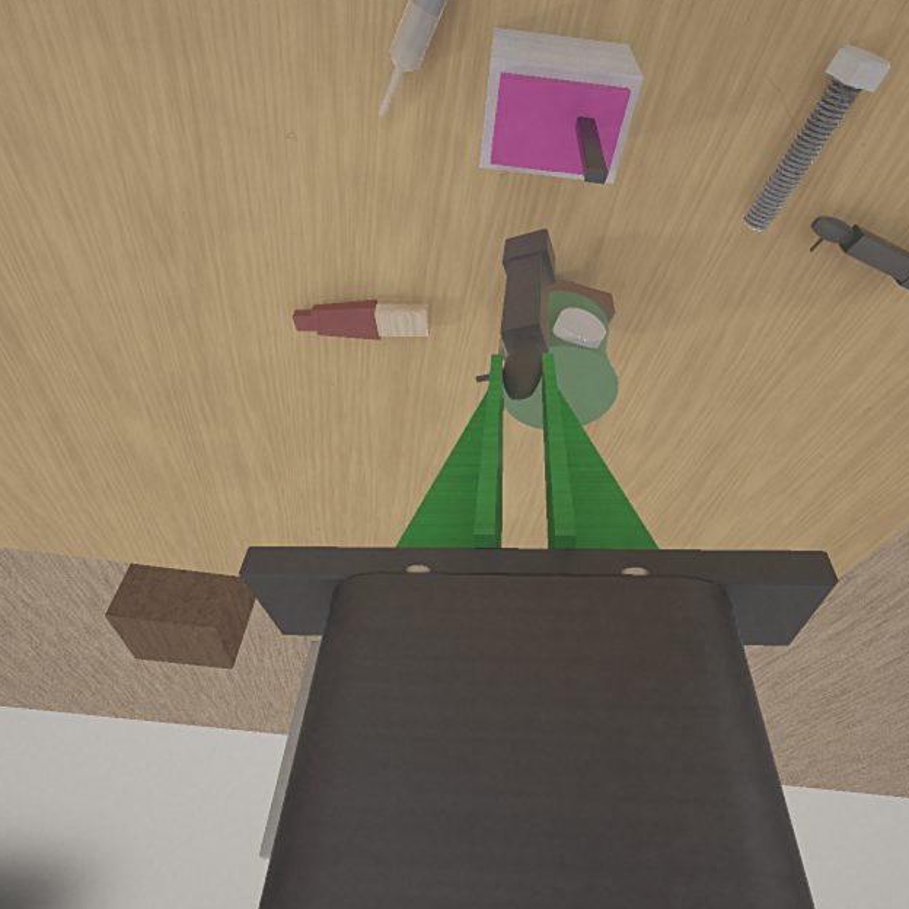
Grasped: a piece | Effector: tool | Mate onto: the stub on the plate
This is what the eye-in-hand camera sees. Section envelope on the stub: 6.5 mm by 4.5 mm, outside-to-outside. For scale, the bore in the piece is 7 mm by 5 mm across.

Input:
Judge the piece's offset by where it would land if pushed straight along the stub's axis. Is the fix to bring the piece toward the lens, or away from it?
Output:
Toward the lens, 18 mm.

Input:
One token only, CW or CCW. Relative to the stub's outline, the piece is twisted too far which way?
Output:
CCW

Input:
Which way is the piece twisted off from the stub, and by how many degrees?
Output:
Counterclockwise, 25°

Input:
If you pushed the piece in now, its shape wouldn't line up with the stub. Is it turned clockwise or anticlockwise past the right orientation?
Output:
It's turned anticlockwise past it.

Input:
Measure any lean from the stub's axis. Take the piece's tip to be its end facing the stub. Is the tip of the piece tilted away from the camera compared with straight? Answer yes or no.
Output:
yes

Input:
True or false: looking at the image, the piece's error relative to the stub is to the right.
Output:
False

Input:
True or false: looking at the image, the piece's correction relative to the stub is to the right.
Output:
True

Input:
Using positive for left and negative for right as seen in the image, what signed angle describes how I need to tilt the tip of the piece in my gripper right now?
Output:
2°

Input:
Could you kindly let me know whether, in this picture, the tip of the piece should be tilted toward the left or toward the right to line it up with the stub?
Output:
The tip should be tilted toward the left.

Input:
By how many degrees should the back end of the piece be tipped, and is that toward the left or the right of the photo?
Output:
2°, toward the right.

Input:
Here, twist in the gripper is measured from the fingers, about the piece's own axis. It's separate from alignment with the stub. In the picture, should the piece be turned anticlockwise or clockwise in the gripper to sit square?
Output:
clockwise

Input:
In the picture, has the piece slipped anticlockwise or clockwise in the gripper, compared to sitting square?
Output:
anticlockwise

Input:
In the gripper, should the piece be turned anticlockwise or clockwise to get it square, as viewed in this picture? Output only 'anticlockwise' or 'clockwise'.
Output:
clockwise
